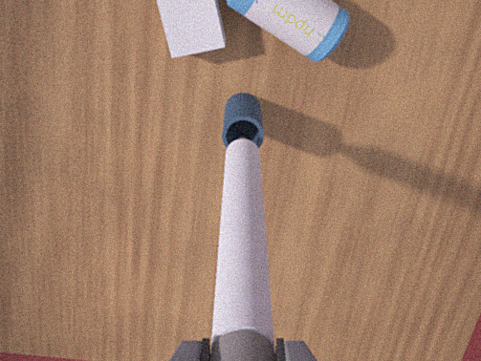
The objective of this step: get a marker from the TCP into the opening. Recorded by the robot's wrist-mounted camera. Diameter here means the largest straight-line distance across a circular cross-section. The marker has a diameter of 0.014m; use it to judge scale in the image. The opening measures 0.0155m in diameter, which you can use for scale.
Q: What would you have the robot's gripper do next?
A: It's lined up and straight, so slide it straight in.
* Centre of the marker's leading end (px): x=242, y=137
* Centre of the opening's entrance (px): x=242, y=136
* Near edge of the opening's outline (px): x=242, y=120
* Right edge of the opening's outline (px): x=260, y=136
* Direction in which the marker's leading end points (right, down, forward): [0.00, -0.39, 0.92]
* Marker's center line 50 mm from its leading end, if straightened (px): x=242, y=189
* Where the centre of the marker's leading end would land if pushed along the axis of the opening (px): x=242, y=136
